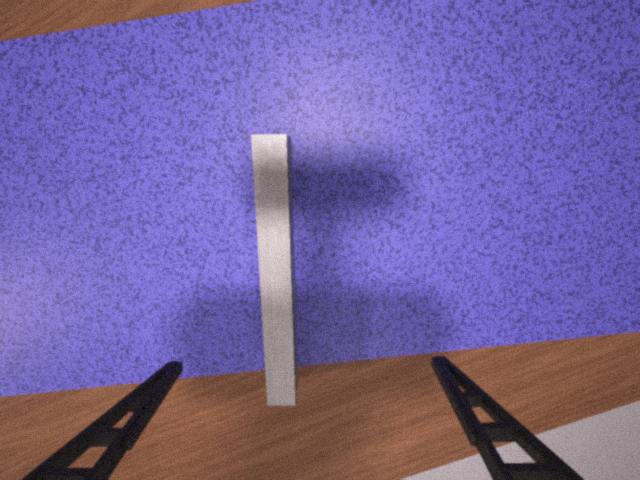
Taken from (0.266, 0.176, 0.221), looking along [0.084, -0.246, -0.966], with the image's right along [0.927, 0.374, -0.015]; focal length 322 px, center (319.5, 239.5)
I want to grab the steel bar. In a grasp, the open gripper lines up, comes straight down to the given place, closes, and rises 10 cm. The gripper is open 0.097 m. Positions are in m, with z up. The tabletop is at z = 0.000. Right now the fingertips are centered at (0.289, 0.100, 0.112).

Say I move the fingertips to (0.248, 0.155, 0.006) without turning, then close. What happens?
It swings in the fingers, since they grip too far from its center of mass.

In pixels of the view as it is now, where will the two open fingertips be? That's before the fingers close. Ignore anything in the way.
(214, 175) and (361, 171)

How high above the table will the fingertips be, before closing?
0.006 m

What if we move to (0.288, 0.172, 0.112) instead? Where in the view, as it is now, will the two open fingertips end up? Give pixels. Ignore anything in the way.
(236, 193) and (527, 185)

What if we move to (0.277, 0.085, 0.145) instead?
(84, 460) and (407, 456)

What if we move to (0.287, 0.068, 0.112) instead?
(157, 424) and (390, 421)

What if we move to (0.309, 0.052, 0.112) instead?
(196, 468) and (420, 465)
